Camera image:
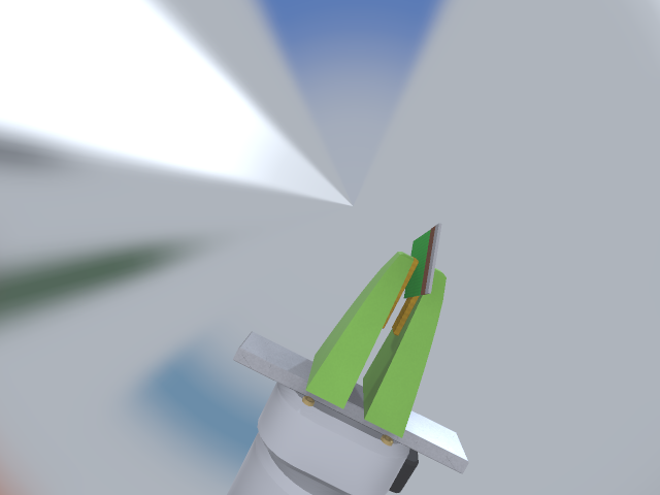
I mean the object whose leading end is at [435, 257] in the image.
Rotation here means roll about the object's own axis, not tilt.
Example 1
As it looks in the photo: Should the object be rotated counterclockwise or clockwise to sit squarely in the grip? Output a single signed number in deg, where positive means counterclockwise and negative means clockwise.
-15
